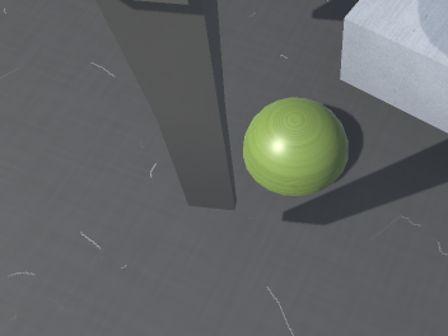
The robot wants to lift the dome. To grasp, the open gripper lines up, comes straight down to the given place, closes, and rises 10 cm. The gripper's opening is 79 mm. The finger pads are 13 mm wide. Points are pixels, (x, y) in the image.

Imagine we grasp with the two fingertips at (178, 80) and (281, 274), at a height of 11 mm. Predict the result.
The fingers miss it, and close on air.
